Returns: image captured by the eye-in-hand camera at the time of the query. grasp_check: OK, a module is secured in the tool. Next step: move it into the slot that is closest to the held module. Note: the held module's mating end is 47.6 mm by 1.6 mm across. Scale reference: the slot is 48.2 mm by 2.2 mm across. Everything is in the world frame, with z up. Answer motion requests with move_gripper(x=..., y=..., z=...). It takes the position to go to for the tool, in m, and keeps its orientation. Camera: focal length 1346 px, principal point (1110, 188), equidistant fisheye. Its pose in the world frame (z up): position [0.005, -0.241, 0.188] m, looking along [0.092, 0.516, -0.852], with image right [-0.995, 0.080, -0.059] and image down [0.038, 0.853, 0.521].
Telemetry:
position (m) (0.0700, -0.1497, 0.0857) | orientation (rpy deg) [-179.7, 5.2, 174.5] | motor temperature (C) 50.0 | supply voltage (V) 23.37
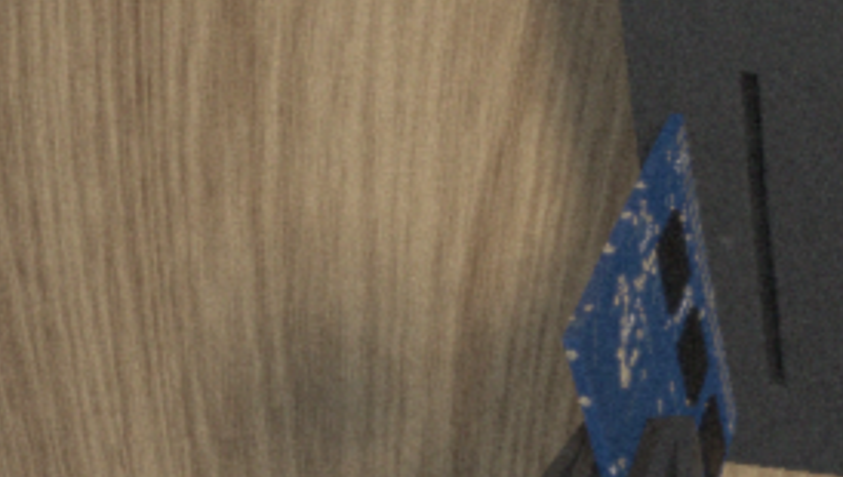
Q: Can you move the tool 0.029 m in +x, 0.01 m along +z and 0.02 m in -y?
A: move_gripper(x=0.0990, y=-0.1697, z=0.0957)
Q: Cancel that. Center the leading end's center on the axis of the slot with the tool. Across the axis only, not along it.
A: move_gripper(x=0.0626, y=-0.1523, z=0.0857)
